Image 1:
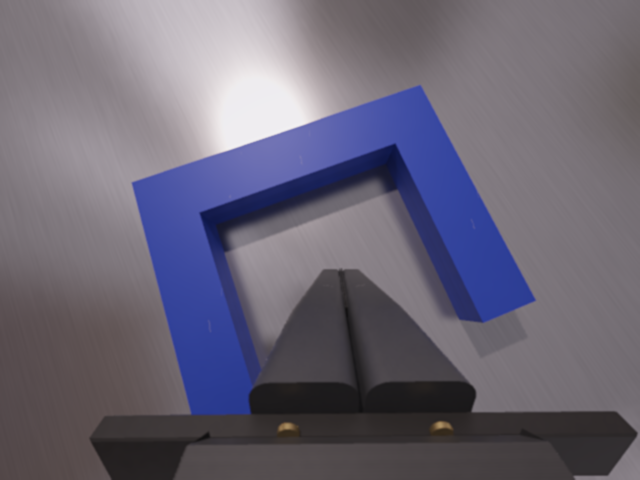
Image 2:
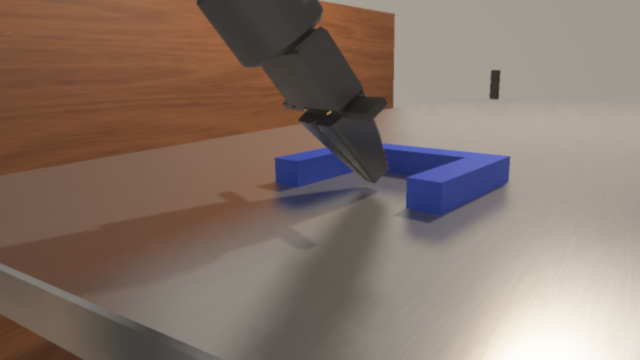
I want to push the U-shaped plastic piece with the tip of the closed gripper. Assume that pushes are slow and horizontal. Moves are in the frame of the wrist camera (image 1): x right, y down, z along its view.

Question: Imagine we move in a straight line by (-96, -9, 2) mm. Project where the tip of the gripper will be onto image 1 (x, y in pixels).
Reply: (139, 264)

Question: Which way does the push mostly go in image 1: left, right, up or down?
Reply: left

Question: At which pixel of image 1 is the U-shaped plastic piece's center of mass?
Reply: (314, 218)

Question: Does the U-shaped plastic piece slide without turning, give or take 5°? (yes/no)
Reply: no

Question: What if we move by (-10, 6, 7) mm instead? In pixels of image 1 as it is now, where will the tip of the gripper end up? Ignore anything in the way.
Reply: (319, 294)

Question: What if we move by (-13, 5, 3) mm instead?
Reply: (312, 293)
